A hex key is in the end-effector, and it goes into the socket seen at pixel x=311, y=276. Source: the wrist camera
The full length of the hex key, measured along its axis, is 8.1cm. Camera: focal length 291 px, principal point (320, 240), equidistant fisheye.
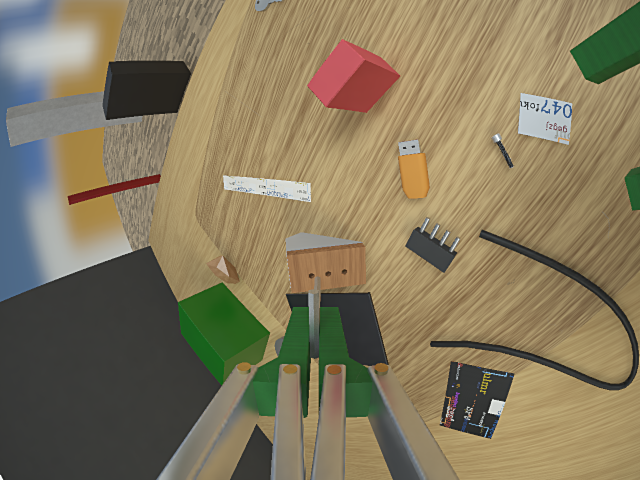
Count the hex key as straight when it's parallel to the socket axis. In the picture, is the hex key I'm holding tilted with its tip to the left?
No
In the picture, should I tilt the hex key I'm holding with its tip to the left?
Yes
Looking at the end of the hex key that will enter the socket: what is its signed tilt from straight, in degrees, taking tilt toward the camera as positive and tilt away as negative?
-3.9°
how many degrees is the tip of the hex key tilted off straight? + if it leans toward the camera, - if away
-3.9°
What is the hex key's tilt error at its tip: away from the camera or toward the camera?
The tip is off by 3.9° away from the camera.
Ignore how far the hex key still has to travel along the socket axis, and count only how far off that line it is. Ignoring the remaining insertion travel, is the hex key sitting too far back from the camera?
No.
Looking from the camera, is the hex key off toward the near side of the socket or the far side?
Near side
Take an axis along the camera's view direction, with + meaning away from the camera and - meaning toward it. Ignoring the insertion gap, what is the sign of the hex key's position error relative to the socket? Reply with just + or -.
-
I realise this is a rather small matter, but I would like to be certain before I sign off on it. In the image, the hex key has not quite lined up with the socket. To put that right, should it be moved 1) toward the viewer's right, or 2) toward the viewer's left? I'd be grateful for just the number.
2
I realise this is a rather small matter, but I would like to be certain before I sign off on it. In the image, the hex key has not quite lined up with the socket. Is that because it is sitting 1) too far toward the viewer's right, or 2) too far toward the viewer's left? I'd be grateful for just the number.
1
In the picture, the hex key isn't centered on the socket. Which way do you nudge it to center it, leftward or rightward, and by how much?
Leftward, 3.6 mm
